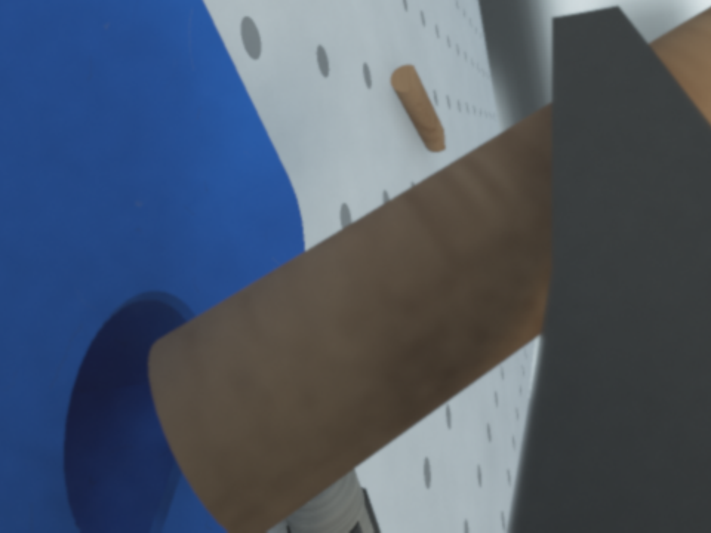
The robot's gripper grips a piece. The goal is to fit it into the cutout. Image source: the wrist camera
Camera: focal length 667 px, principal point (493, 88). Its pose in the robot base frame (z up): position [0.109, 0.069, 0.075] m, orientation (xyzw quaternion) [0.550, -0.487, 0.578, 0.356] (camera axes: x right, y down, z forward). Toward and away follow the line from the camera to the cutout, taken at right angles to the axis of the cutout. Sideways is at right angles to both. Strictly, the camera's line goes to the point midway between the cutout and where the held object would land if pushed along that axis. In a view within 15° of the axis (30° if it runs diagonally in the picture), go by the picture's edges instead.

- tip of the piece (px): (209, 434)
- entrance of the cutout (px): (153, 416)
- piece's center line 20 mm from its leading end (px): (439, 282)
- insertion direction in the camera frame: [-0.98, 0.17, 0.08]
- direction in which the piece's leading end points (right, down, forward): [-0.83, 0.48, -0.27]
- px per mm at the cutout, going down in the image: 14.4
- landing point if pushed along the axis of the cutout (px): (146, 443)
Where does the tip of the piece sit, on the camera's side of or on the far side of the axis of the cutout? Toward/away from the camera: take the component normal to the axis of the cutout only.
camera's side
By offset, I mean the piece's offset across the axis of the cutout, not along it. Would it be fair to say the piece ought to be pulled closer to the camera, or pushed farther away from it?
pushed
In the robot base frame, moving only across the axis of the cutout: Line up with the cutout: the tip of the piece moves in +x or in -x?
+x
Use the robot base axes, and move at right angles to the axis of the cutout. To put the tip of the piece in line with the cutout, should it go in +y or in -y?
-y
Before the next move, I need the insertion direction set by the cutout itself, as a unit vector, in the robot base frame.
[0.00, 0.00, -1.00]
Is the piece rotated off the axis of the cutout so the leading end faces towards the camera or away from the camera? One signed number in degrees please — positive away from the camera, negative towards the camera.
-11.6
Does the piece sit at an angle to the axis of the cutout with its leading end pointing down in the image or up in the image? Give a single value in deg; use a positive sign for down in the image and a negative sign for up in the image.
26.3
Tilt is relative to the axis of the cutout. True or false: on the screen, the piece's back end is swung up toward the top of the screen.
True
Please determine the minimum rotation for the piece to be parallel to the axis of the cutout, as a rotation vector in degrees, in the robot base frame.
[-14, -25, 0]
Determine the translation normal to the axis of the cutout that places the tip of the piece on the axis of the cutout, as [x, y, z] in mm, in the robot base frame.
[1.7, -0.8, 0.0]
